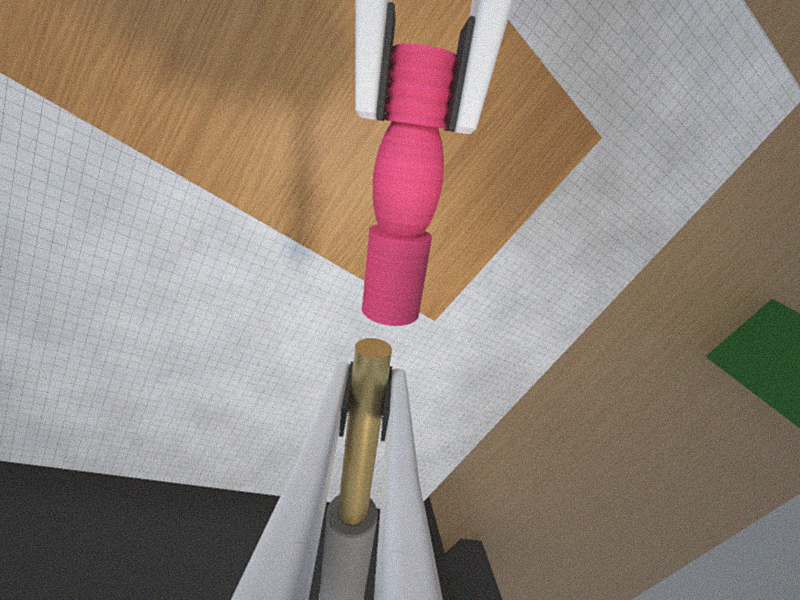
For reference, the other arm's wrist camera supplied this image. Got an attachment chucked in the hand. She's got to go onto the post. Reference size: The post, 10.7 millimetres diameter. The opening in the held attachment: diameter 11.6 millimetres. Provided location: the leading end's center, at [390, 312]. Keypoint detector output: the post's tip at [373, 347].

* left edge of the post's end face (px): [355, 345]
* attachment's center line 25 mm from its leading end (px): [402, 221]
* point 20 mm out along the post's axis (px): [381, 283]
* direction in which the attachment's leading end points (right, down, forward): [-0.13, 0.90, 0.41]
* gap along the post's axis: 11.8 mm
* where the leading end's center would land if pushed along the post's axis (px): [385, 349]

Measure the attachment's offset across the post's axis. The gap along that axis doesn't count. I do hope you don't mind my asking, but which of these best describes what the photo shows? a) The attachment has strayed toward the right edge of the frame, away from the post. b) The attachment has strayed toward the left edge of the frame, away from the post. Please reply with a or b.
a

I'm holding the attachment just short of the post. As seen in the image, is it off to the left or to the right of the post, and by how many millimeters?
To the right, 3.3 mm
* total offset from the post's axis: 3.3 mm
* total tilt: 0.6°
